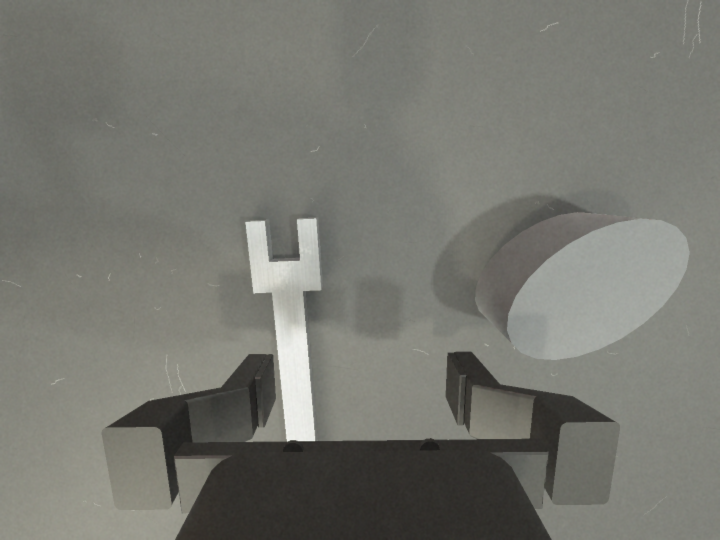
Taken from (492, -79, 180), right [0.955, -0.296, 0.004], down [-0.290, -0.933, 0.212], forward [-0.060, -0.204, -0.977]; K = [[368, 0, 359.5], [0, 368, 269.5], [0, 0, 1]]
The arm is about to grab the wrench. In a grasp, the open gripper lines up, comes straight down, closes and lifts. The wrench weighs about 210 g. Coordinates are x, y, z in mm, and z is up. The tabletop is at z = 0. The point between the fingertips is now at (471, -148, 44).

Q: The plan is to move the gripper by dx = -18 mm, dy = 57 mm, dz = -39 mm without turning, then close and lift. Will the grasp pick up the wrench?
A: Yes

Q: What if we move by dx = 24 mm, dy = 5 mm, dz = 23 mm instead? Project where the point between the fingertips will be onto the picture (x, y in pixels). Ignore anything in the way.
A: (424, 376)

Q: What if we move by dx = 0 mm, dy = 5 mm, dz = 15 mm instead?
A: (356, 382)

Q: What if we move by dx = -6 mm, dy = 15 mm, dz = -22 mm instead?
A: (338, 325)
